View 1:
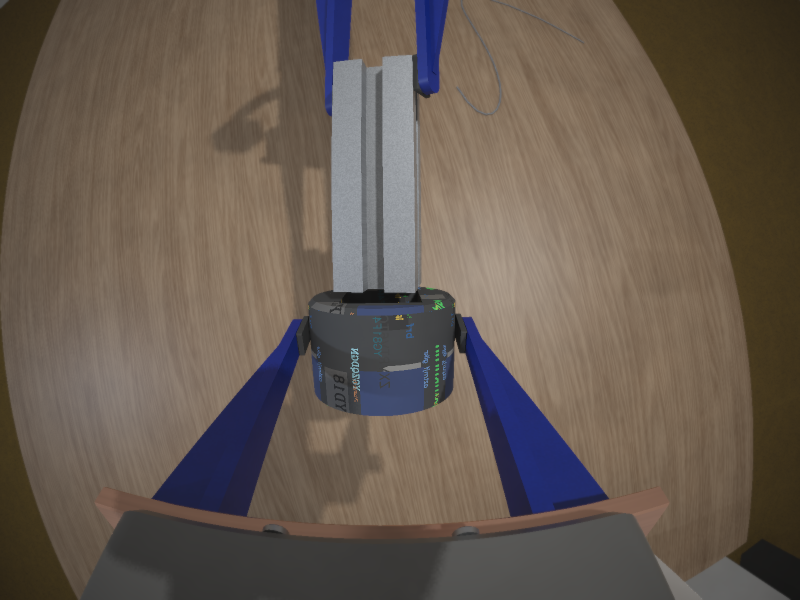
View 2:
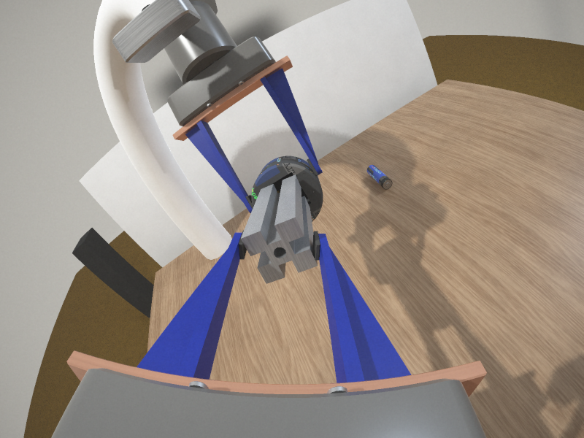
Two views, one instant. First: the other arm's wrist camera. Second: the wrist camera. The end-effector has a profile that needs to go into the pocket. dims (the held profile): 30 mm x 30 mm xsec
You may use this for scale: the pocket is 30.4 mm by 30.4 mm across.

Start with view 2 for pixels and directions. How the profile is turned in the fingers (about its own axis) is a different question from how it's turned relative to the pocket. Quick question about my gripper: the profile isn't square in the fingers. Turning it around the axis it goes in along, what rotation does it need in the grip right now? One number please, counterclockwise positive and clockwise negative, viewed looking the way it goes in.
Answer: -24°

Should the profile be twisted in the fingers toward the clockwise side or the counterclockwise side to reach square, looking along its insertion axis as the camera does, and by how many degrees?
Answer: the clockwise side, 24 degrees

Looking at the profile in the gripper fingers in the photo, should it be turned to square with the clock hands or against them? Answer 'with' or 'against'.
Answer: with

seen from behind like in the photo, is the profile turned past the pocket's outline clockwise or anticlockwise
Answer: clockwise

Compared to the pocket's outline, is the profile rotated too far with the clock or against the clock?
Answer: with

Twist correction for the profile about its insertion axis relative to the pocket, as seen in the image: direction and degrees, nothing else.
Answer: counterclockwise 8°
